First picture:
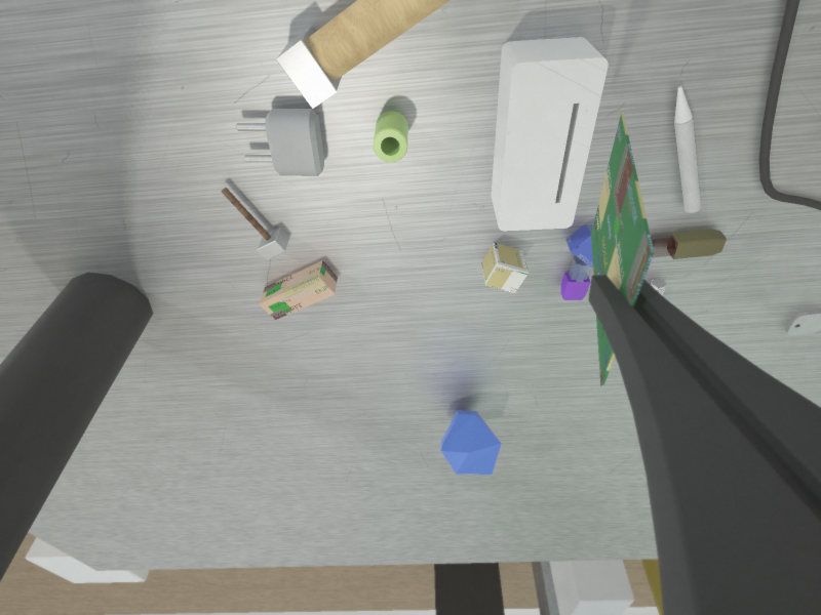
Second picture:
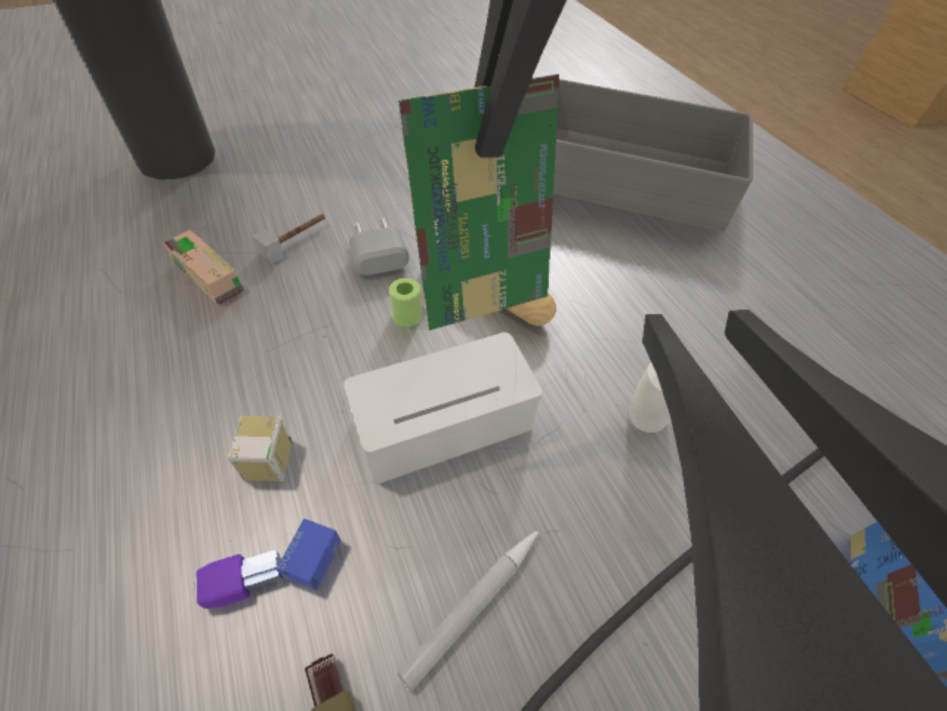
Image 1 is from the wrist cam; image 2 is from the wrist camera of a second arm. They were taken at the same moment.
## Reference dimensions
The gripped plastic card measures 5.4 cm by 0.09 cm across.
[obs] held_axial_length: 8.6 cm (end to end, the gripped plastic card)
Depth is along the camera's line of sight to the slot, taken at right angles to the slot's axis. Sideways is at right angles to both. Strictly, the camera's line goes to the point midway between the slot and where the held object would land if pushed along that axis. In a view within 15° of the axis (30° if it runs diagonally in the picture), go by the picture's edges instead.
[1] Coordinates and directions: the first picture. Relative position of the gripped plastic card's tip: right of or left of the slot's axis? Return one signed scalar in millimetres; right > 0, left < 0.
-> 9.7
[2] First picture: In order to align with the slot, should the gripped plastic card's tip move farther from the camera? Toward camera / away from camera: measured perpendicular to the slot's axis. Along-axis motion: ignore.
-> yes
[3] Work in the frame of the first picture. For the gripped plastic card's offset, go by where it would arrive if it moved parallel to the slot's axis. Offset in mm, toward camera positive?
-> 16.1 mm
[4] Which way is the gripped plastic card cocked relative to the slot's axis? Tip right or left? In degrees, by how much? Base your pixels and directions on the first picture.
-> right, 11°
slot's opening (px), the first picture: [566, 157]
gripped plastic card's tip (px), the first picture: [605, 179]
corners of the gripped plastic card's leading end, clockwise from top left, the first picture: [620, 116], [622, 116], [593, 231], [591, 231]
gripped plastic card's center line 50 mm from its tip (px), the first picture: [614, 252]
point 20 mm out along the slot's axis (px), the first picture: [575, 175]
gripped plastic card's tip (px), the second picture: [490, 312]
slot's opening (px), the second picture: [448, 404]
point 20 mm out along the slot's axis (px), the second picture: [448, 381]
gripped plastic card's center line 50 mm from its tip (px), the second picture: [486, 197]
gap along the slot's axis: 59.2 mm
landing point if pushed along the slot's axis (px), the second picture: [482, 391]
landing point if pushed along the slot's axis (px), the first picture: [570, 122]
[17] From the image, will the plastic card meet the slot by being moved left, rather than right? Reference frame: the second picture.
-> Yes
